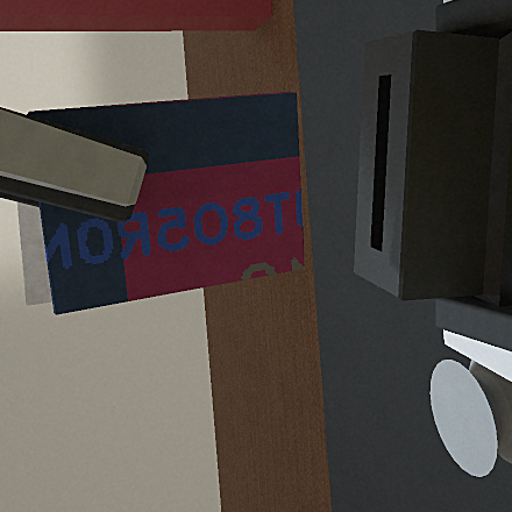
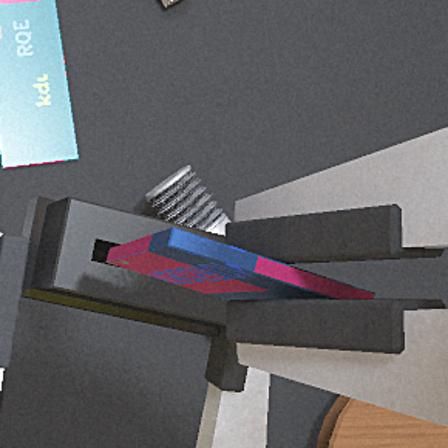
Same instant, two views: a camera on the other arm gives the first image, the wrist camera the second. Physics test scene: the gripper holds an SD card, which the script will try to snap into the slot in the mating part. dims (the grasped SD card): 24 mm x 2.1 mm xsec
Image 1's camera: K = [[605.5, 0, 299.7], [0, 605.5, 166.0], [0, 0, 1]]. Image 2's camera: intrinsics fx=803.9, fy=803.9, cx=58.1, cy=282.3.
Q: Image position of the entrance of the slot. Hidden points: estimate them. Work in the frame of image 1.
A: x=380, y=163
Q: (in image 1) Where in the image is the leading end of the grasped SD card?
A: x=298, y=181
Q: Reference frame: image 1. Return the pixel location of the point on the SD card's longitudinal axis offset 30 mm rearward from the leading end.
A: x=59, y=213
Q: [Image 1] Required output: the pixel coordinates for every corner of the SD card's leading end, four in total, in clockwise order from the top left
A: x=291, y=91, x=297, y=92, x=305, y=268, x=299, y=263
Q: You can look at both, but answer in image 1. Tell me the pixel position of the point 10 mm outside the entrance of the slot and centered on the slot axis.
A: x=317, y=162
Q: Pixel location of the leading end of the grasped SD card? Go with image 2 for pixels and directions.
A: x=184, y=279
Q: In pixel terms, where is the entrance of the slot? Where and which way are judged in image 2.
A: x=165, y=266
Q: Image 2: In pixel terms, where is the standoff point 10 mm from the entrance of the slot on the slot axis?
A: x=191, y=264
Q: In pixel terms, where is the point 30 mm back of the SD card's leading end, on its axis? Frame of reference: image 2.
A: x=266, y=270
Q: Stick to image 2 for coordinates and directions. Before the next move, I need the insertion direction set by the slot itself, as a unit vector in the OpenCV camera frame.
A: [-0.27, 0.01, 0.96]
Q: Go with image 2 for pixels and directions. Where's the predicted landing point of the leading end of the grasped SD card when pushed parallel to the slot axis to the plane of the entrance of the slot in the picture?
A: x=148, y=280
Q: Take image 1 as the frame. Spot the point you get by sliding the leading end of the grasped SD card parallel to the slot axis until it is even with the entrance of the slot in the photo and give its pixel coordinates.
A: x=389, y=182
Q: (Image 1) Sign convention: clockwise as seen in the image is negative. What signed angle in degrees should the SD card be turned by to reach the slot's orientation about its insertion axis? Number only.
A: 5
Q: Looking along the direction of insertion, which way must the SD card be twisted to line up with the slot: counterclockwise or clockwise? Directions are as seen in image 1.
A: counterclockwise
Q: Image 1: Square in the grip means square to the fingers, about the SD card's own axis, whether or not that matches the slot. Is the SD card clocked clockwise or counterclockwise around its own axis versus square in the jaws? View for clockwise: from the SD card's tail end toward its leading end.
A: Clockwise
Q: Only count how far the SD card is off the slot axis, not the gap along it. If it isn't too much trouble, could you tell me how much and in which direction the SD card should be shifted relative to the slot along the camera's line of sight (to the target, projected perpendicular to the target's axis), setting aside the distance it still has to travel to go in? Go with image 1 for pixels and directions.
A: 3 mm away from the camera
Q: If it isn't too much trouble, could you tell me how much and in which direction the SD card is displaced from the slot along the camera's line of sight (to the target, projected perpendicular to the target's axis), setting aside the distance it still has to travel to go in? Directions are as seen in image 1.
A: 3 mm toward the camera
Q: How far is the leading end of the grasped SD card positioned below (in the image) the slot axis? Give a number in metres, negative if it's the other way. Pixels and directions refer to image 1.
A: +0.003
